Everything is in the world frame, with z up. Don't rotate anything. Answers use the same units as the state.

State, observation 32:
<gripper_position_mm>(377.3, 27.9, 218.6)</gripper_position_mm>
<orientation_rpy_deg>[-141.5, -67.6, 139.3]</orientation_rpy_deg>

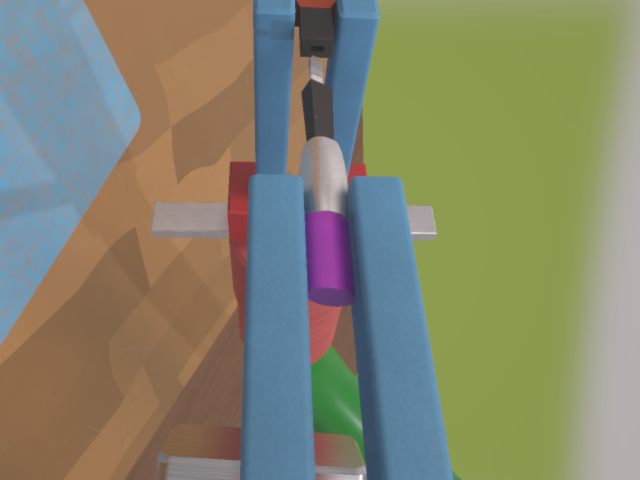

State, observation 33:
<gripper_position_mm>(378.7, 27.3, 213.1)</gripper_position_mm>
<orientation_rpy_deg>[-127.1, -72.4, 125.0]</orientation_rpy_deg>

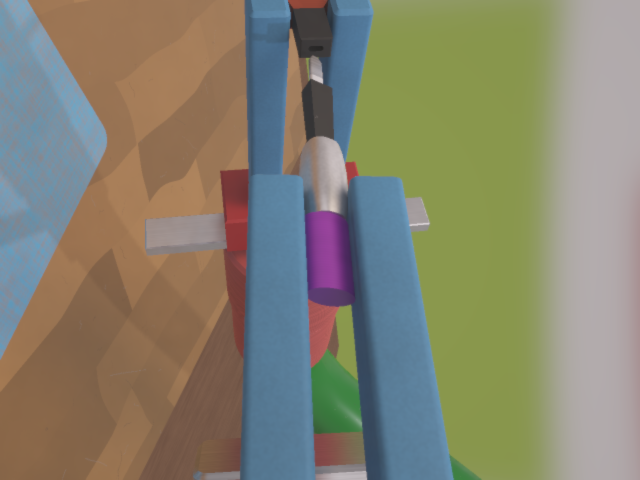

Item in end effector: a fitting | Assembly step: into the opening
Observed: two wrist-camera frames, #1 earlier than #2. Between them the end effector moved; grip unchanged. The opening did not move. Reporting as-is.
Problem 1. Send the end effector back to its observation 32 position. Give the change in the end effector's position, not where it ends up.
(-1.4, 0.6, 5.5)
